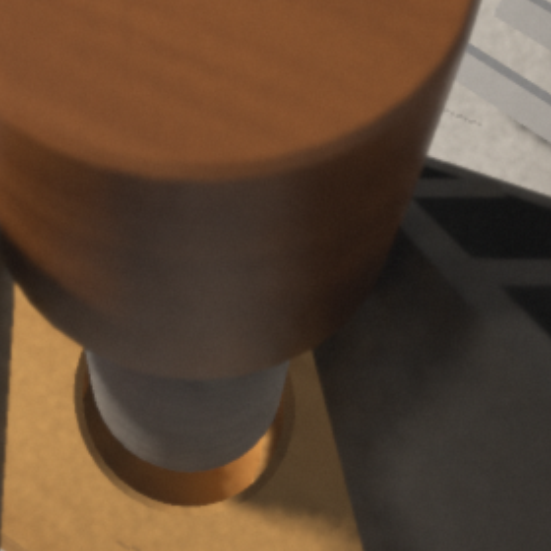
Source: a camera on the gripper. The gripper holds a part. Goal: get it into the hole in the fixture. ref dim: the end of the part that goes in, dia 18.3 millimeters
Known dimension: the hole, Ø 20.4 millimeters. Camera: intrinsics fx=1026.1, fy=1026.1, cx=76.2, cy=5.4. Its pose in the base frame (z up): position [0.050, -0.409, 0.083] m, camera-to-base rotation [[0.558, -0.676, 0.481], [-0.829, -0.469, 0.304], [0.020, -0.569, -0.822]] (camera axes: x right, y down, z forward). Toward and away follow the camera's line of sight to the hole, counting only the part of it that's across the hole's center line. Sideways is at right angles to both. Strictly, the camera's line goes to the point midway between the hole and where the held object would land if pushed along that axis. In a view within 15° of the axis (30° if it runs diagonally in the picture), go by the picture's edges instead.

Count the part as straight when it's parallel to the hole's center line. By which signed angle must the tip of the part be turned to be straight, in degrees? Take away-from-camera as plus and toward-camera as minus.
+2°

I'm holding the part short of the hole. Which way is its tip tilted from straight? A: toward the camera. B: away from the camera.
A

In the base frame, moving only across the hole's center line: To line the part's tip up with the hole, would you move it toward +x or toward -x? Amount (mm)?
0 mm

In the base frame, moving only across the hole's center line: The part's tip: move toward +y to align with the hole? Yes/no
No

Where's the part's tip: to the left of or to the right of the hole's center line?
Left

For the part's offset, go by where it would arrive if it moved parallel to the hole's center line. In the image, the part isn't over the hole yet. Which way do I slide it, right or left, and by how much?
Right, 1 mm

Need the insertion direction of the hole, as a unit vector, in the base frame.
[0.00, 0.00, -1.00]

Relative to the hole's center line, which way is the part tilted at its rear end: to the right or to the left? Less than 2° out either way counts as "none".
Left

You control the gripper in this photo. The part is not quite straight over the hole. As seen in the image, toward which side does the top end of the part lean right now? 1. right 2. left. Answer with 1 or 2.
2

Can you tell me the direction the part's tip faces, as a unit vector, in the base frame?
[-0.01, -0.12, -0.99]

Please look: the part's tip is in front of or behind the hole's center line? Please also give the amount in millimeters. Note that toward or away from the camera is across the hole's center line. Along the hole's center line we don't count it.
0 mm

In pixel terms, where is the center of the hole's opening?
(184, 394)

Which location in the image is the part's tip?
(185, 371)

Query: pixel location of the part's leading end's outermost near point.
(149, 462)

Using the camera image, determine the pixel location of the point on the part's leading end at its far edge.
(219, 289)

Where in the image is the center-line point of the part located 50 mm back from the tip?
(191, 71)

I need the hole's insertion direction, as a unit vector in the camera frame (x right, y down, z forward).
[-0.02, 0.57, 0.82]

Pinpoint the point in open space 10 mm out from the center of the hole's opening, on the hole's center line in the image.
(195, 366)

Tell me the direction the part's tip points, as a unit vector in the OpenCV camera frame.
[0.08, 0.63, 0.77]

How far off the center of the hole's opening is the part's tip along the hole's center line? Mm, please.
6 mm

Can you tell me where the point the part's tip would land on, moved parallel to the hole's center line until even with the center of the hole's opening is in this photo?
(179, 387)

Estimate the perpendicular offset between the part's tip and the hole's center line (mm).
1 mm
